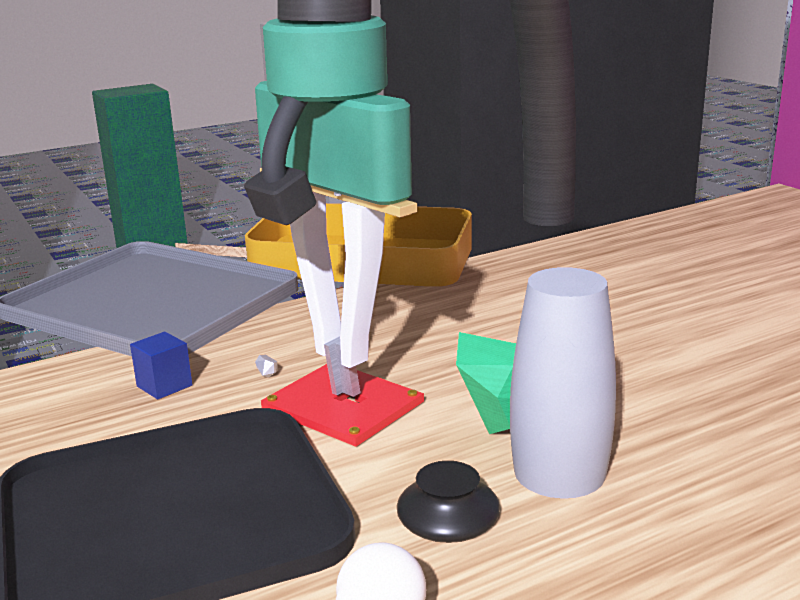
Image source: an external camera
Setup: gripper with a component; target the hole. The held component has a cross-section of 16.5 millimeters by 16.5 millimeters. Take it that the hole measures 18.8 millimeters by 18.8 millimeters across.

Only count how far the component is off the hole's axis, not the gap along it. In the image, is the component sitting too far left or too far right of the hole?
Left
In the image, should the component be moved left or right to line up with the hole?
Right
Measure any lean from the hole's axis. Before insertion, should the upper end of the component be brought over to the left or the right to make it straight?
right
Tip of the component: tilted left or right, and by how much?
Right by 6°
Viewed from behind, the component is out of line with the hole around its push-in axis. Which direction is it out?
Clockwise
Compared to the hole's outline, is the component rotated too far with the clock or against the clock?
with
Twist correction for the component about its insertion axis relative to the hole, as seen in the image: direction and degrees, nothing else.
counterclockwise 8°
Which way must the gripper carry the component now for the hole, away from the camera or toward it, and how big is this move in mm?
Toward the camera, 2.6 mm.
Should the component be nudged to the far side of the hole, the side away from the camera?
No
